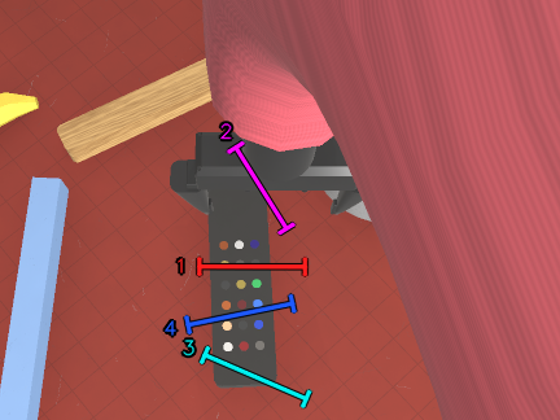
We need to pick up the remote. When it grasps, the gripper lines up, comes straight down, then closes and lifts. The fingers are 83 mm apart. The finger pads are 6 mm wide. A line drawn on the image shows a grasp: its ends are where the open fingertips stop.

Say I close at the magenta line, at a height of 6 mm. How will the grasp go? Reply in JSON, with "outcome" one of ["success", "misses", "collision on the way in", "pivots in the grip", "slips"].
{"outcome": "slips"}
